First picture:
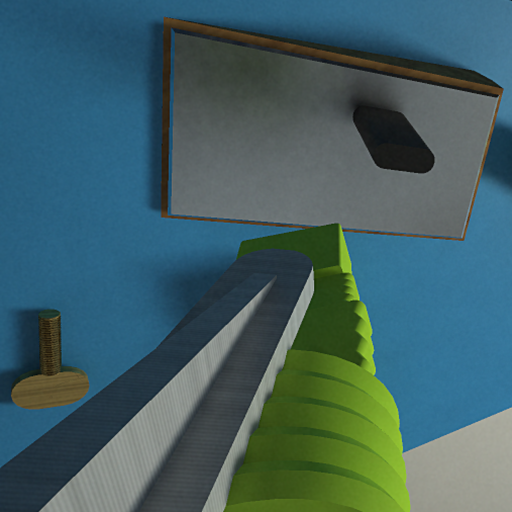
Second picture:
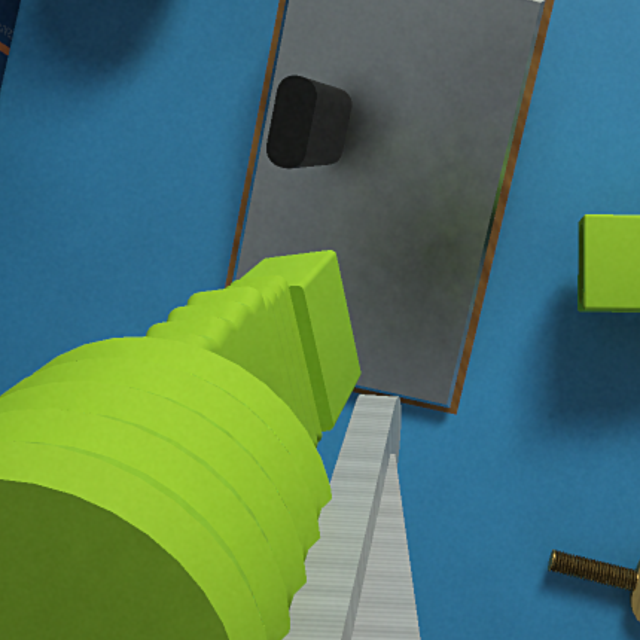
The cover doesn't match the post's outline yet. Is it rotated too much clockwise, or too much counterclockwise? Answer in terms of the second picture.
It's rotated too much counterclockwise.
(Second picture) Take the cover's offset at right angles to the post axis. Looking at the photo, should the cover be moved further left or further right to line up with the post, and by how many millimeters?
Further left, 8.2 mm
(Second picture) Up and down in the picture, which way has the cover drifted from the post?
Down
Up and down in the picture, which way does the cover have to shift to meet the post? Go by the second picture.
Up
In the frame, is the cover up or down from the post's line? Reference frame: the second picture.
It's down from the line in the frame.
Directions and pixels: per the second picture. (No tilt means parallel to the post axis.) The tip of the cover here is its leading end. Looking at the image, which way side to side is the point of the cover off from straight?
Right
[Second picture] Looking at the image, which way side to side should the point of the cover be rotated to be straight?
Left
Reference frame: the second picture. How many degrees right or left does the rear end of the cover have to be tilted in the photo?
2° right.
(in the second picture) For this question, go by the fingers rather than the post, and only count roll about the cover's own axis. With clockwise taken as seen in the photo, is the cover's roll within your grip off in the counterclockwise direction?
Yes
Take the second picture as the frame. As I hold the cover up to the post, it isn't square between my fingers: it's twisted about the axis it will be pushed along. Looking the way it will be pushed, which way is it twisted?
Counterclockwise
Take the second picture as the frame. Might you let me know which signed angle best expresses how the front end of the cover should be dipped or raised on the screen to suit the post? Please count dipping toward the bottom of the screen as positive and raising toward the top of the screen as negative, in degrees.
+7°
